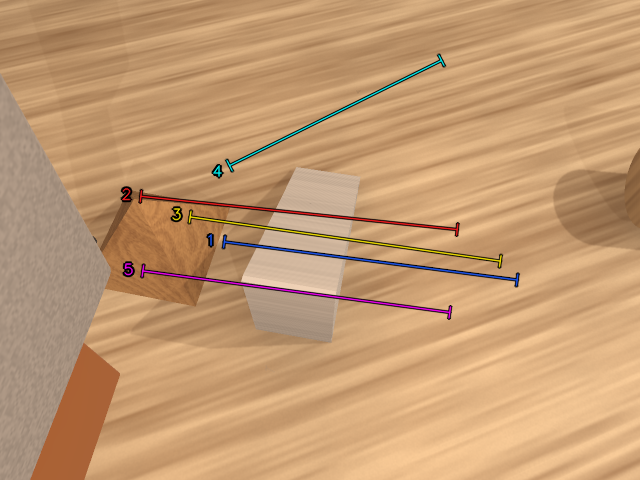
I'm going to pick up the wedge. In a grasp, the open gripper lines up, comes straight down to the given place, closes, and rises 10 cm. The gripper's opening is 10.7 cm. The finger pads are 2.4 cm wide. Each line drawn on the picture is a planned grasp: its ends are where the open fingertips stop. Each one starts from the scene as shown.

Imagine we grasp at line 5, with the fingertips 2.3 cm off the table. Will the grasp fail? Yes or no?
No

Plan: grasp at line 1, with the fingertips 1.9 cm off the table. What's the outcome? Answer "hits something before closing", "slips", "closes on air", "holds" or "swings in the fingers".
holds

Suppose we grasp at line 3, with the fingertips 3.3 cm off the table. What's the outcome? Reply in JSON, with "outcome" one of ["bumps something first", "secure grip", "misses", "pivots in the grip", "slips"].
{"outcome": "secure grip"}
